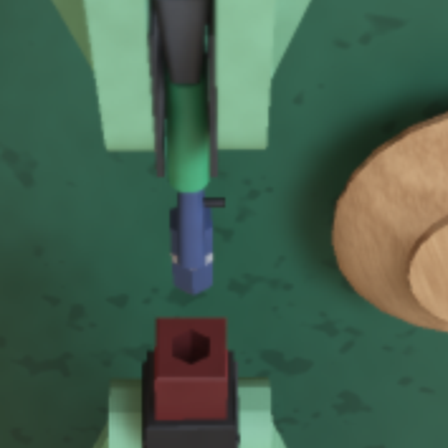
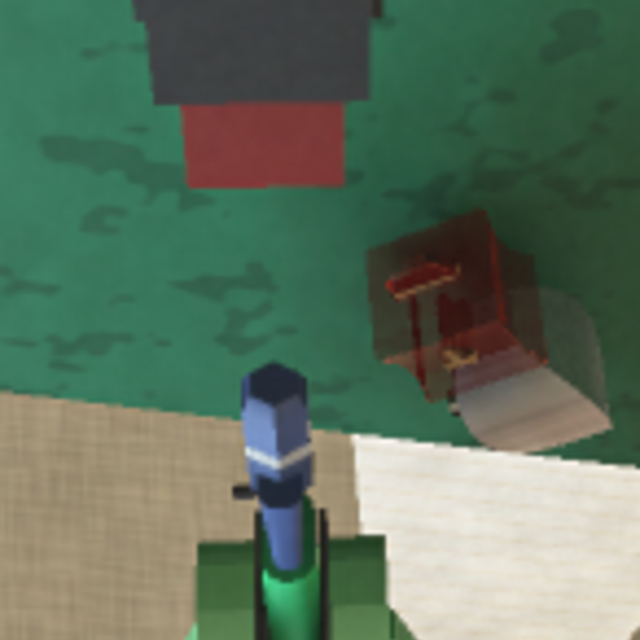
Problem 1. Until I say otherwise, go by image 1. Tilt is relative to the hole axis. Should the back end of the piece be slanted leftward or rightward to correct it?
It should be slanted rightward.
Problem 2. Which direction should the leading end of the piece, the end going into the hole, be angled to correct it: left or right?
left
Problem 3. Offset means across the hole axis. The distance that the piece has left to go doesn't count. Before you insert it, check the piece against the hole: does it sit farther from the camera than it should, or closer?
Closer
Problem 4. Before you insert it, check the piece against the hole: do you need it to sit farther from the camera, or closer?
Farther
